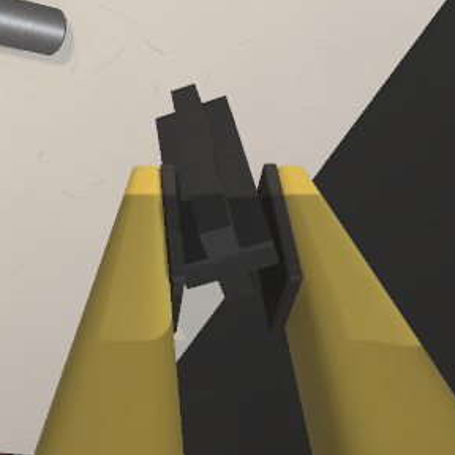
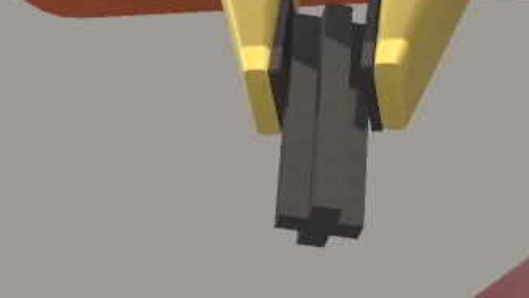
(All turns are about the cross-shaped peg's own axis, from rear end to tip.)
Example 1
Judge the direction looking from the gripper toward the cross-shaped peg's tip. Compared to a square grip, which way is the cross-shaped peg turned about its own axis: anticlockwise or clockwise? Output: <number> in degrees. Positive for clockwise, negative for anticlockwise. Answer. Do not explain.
-21
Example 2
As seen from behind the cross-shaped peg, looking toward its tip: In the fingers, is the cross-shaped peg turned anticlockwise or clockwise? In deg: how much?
Anticlockwise, 21 deg
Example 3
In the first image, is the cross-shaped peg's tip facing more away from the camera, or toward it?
Away
